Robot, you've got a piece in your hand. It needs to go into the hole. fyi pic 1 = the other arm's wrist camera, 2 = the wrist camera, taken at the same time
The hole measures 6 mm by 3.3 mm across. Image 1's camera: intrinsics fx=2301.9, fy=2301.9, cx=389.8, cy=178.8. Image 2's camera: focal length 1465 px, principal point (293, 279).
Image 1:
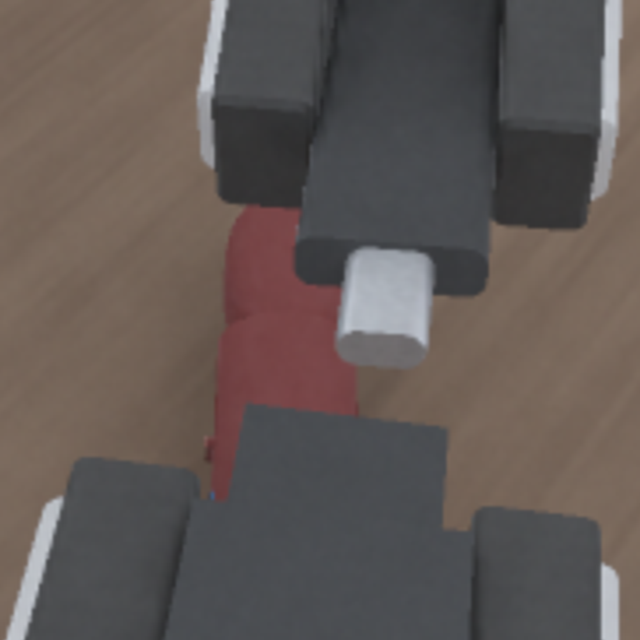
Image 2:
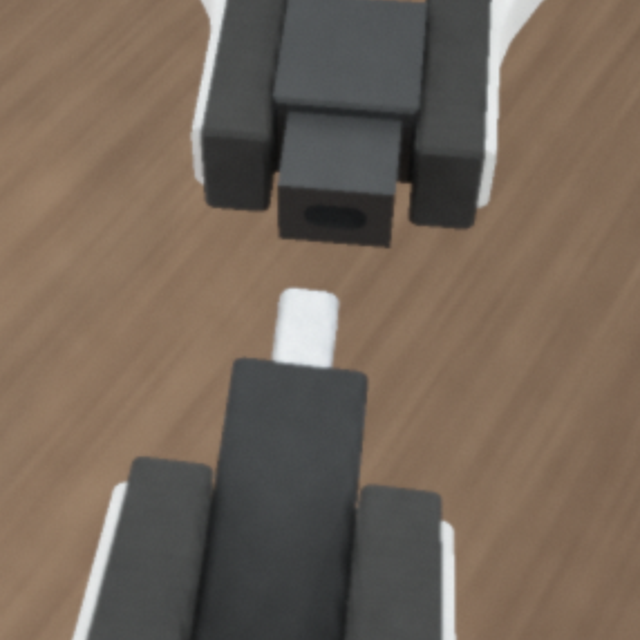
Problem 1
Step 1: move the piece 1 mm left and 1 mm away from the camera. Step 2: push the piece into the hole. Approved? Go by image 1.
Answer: No. Turn the piece 3° counterclockwise, as seen from its tail end. Then make that move, and guide it straight in.
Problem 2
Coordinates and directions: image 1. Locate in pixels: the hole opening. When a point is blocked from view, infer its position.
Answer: (340, 472)
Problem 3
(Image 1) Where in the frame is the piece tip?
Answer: (380, 349)
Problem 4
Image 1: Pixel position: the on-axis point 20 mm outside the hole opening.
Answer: (368, 256)
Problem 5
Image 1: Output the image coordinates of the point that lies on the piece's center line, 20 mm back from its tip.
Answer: (403, 158)
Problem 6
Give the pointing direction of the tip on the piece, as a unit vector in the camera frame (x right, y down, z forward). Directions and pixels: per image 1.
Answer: [-0.07, 0.55, -0.83]
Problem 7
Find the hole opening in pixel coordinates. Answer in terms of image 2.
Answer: (335, 217)
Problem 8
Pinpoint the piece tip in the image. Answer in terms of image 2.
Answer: (309, 298)
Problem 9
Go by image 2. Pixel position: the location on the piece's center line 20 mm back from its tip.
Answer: (284, 499)
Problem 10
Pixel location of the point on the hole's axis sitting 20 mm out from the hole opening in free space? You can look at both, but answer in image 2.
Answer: (313, 401)
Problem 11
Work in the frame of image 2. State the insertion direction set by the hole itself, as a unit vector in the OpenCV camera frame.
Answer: [0.11, -0.81, 0.58]
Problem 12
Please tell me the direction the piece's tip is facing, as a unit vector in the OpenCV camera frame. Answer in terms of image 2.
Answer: [0.11, -0.81, 0.58]
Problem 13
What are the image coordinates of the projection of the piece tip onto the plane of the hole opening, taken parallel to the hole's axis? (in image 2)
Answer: (320, 210)
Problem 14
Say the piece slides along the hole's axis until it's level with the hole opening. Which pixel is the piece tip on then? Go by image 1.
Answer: (367, 464)
